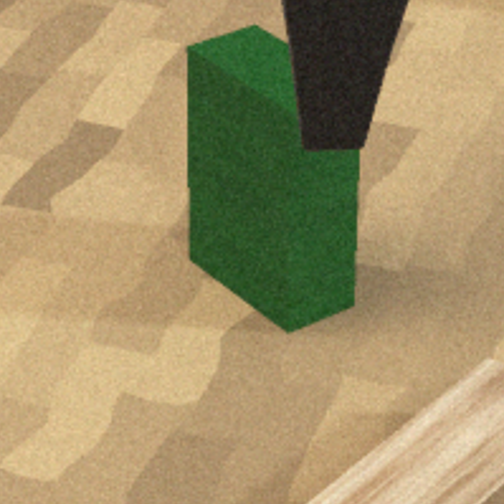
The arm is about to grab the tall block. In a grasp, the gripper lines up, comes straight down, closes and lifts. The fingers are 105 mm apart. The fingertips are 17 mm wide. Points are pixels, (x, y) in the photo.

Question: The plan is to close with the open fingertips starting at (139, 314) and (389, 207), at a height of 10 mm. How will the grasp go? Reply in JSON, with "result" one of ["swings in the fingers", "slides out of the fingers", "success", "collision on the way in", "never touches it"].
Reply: {"result": "success"}
